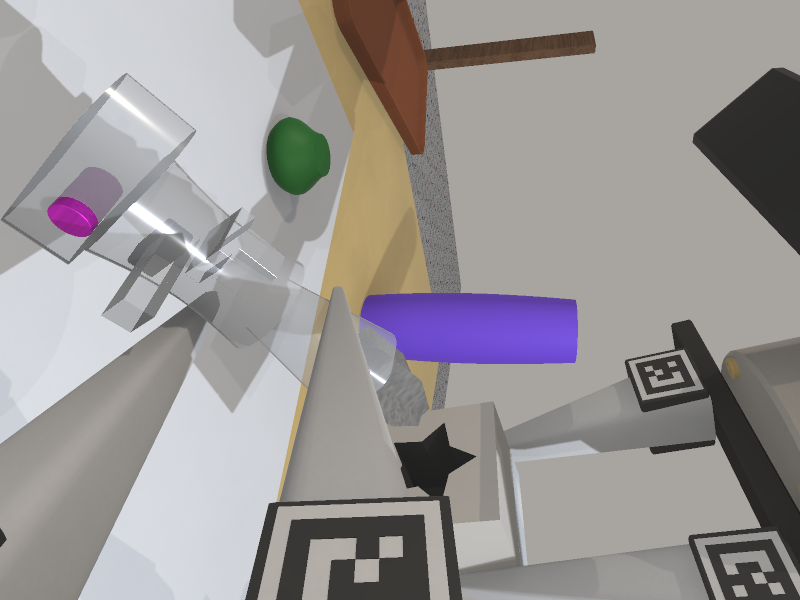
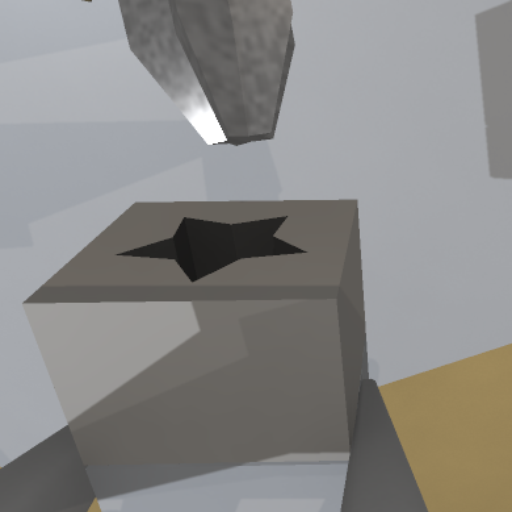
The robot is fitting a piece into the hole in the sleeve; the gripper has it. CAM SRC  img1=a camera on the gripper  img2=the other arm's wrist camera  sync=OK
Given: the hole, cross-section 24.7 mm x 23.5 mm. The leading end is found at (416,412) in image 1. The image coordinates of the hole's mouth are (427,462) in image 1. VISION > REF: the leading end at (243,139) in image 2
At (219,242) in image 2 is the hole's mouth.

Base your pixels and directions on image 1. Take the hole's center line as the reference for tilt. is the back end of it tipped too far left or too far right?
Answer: left
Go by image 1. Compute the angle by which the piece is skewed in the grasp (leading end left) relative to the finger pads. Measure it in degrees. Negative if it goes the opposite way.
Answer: -38
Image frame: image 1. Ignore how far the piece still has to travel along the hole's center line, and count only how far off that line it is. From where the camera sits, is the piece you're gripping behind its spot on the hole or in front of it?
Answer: Behind
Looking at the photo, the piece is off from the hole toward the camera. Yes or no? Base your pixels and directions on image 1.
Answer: No
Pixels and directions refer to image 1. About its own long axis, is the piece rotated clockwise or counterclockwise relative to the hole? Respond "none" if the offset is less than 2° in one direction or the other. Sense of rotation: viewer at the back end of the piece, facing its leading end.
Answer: clockwise
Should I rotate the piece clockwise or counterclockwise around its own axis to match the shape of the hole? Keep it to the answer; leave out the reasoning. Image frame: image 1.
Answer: counterclockwise
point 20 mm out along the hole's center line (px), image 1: (402,412)
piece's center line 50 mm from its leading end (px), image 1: (263,300)
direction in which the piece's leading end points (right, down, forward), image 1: [0.63, 0.57, 0.53]
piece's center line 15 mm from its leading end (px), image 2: (214,3)
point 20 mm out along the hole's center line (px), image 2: (187,76)
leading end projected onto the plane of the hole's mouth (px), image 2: (259,243)
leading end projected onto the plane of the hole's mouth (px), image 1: (431,444)
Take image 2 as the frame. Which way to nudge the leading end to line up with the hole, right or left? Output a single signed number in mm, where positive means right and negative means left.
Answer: -5.2
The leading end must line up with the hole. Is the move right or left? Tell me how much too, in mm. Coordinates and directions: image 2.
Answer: left, 5.2 mm
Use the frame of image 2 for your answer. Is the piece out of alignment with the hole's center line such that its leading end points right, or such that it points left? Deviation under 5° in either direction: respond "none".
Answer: none
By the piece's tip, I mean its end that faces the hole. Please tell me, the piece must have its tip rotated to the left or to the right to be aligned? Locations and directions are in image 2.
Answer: To the left.
